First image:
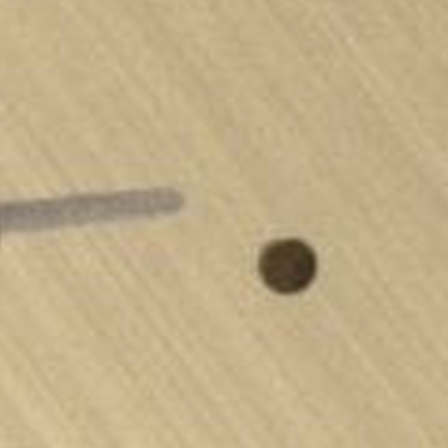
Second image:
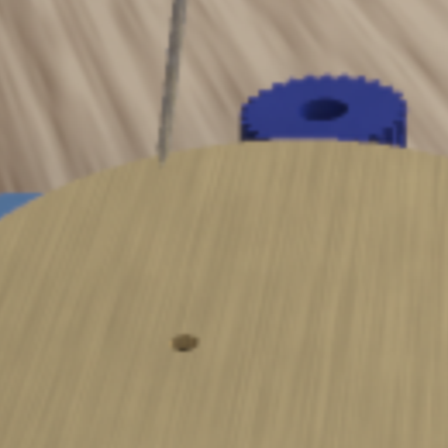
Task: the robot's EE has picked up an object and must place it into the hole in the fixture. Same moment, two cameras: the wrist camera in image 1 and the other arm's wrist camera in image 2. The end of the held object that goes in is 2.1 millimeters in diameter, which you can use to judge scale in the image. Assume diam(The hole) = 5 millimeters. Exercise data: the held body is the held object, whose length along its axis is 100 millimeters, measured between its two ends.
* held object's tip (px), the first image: [184, 199]
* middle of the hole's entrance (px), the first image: [287, 265]
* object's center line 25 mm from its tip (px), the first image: [36, 215]
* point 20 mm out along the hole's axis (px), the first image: [232, 248]
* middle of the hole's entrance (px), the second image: [183, 342]
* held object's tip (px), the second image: [161, 168]
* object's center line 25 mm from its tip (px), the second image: [179, 12]
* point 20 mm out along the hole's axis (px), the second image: [176, 238]
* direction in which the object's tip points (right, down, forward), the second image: [-0.04, 0.77, 0.64]
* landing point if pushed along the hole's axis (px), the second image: [174, 349]
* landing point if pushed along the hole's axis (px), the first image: [285, 236]
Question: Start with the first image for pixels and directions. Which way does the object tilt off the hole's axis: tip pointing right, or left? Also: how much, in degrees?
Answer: right, 6 degrees
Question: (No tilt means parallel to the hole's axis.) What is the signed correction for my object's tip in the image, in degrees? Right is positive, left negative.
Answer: -6°
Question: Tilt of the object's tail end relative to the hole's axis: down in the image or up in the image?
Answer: down
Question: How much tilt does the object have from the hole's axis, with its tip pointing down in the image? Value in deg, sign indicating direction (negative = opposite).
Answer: -7
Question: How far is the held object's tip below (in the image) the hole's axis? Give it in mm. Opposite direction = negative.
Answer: -2
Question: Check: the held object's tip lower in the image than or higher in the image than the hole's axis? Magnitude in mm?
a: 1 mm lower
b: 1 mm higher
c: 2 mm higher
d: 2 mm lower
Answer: c
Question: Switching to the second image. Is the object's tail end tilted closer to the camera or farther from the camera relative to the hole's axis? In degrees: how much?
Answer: 0 degrees
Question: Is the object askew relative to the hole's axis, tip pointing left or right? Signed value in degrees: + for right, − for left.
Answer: -10
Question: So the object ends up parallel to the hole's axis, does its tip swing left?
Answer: no
